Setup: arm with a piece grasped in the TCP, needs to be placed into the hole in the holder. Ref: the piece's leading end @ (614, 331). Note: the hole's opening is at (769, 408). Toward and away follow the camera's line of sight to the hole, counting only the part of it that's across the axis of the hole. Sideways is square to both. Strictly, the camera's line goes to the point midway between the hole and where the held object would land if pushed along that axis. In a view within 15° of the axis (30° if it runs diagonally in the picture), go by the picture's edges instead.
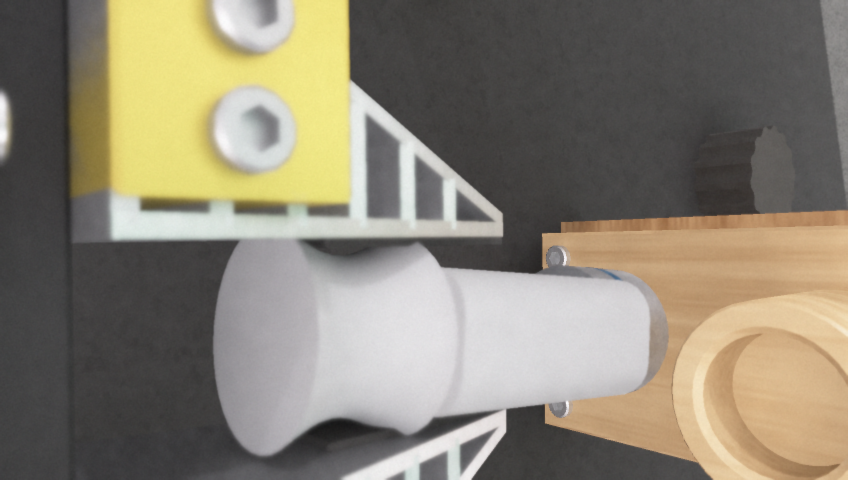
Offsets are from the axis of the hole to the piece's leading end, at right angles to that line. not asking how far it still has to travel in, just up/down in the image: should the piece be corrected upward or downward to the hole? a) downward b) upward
a
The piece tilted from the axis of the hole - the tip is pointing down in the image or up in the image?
Down
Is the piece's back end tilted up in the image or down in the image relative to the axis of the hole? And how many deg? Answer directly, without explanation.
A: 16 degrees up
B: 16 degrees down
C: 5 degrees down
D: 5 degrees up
D
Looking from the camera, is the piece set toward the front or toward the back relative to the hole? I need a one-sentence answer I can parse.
It is set toward the back.
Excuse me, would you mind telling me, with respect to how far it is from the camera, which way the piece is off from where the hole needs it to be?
Too far from the camera
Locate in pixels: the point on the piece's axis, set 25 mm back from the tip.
(495, 332)
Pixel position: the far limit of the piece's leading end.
(570, 345)
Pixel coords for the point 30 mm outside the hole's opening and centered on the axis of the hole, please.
(637, 461)
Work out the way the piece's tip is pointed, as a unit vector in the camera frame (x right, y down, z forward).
[0.77, 0.08, 0.64]
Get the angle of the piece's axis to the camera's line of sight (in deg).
34
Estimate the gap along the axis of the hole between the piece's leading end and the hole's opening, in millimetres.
4
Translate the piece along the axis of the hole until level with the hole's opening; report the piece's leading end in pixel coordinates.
(630, 328)
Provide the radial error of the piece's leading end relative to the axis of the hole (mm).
22
